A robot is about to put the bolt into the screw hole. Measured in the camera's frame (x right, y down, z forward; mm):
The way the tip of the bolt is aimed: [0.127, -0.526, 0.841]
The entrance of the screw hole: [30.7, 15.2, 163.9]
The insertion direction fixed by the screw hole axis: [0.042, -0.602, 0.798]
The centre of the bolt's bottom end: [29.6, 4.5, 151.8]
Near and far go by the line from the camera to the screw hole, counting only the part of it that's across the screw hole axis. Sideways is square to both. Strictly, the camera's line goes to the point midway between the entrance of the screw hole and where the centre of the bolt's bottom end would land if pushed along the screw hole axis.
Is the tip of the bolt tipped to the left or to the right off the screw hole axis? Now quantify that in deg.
3.6 deg right

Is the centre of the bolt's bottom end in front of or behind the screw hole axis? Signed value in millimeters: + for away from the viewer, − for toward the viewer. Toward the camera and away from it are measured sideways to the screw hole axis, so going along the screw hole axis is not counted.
-16

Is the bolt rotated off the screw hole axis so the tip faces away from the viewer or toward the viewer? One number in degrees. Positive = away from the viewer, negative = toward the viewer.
6.0

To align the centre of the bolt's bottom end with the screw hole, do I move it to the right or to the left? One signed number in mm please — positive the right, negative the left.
-3
